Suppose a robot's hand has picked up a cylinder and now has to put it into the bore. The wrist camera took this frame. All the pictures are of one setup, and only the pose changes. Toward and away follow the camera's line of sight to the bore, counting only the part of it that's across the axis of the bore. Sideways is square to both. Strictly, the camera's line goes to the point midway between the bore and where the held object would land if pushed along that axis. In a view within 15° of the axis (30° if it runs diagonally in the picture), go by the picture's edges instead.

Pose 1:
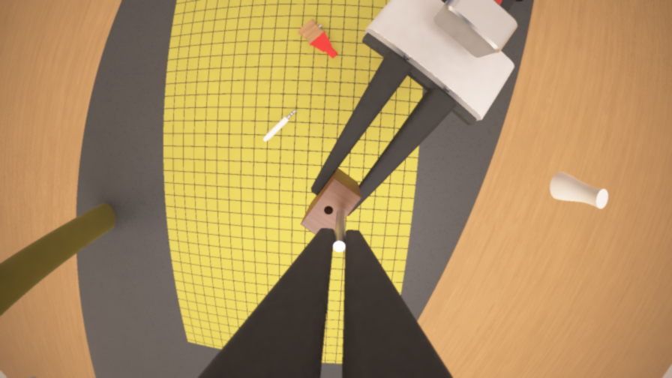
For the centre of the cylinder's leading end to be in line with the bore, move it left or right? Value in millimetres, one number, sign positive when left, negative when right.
7
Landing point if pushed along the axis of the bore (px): [341, 210]
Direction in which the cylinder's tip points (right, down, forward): [0.02, -0.25, 0.97]

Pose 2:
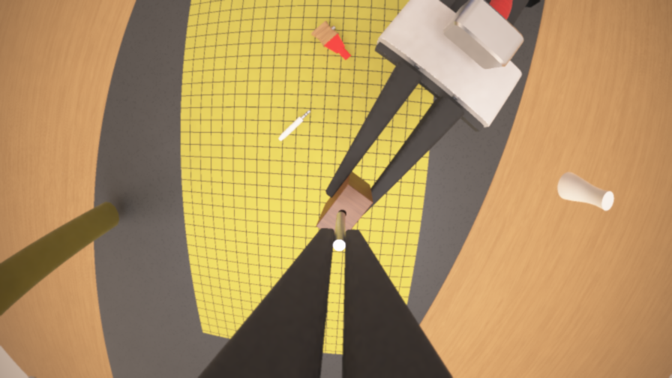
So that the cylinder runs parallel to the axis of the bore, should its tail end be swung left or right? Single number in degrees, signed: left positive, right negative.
2.4
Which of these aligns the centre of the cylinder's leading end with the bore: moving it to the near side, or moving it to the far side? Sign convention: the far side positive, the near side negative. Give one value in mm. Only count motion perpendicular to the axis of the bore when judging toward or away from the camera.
4
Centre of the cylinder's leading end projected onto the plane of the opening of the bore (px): [342, 206]
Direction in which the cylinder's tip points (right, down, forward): [0.02, -0.20, 0.98]

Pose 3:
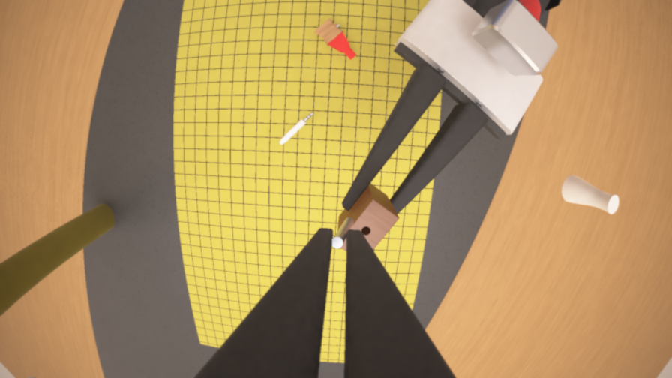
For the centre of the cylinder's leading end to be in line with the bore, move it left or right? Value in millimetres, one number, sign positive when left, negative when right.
-9
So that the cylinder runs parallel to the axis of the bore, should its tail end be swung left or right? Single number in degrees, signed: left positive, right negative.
-7.2
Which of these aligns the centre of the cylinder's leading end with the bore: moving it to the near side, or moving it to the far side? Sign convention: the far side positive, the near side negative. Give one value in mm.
7
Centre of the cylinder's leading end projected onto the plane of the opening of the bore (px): [349, 221]
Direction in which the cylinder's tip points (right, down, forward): [0.16, -0.09, 0.98]

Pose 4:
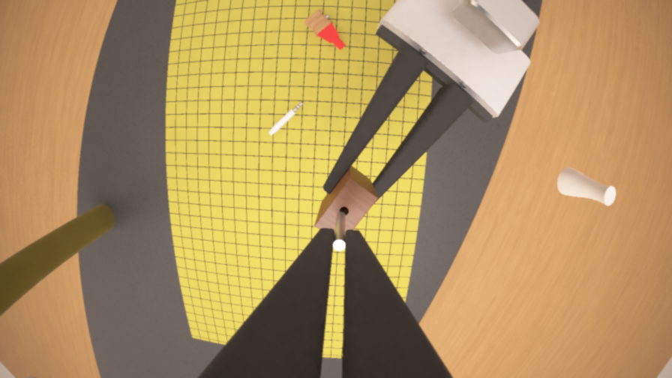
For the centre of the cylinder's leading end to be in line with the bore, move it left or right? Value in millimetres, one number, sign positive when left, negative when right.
-2
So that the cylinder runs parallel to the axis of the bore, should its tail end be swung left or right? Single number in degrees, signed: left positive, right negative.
0.0
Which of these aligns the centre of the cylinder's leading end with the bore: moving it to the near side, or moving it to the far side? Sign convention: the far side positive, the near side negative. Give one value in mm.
-3
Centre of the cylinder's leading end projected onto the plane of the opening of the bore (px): [340, 216]
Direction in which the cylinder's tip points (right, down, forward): [0.02, -0.20, 0.98]

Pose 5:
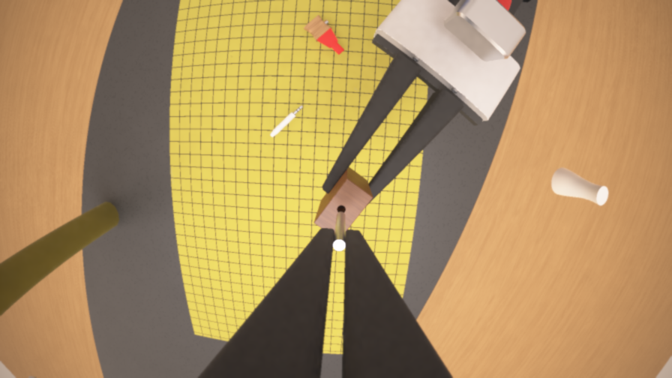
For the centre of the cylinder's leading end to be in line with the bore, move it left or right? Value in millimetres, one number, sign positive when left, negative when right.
0
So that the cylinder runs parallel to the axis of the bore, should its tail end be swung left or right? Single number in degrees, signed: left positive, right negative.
0.0
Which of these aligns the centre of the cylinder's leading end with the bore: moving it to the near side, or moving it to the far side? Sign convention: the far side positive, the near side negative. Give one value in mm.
0
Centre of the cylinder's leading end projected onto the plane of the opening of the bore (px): [341, 209]
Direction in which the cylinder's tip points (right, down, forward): [0.02, -0.20, 0.98]

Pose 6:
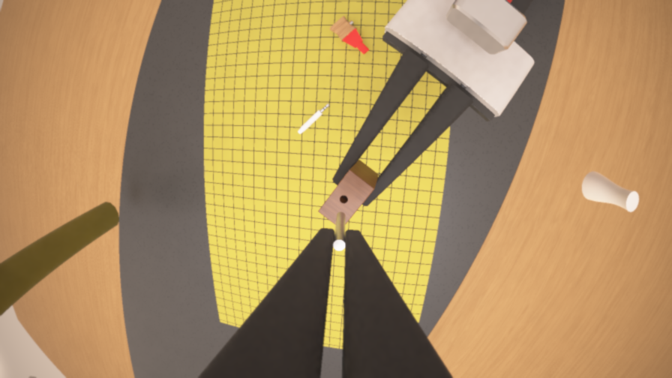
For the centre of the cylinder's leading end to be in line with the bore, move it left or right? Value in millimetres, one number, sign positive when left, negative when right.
4
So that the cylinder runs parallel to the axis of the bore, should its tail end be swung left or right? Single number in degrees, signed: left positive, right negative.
7.9
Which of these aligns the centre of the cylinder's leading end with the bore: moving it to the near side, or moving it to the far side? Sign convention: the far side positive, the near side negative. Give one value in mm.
-3
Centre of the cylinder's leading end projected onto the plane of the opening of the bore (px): [346, 206]
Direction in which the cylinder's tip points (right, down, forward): [0.02, -0.20, 0.98]

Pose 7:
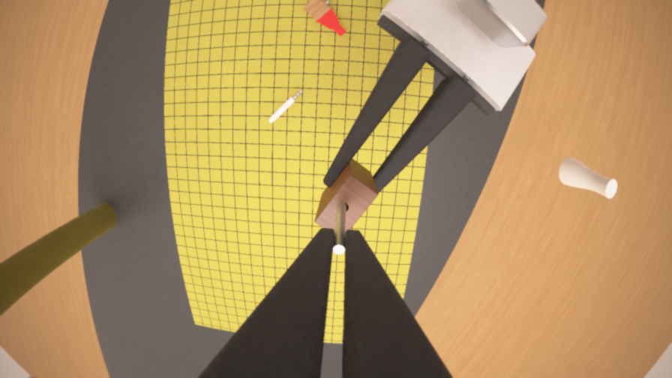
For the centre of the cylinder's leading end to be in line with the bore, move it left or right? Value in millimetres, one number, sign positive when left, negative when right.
-1
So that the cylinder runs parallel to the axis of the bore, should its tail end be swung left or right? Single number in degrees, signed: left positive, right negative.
-0.2
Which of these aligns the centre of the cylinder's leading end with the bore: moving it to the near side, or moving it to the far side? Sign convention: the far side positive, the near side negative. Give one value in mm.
1
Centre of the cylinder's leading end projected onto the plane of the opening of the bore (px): [341, 206]
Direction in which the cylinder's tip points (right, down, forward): [0.03, -0.39, 0.92]

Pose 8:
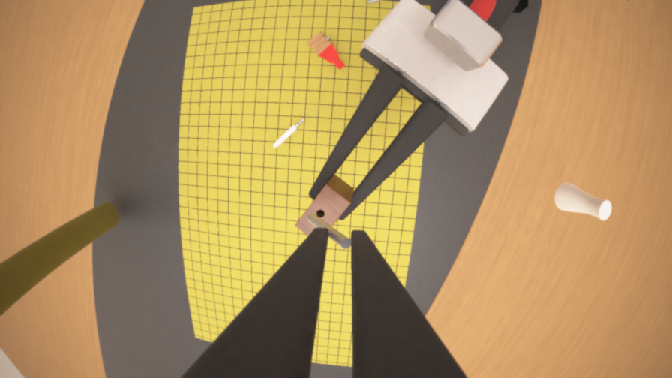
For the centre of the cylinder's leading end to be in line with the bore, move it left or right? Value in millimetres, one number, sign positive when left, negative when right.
-1
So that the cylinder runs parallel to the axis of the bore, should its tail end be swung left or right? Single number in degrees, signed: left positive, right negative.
32.1
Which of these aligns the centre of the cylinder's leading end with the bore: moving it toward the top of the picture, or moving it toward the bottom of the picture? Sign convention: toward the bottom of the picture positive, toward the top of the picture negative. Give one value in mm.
3
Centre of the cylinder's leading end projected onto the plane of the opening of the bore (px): [318, 208]
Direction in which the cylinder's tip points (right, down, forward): [-0.46, -0.17, 0.87]
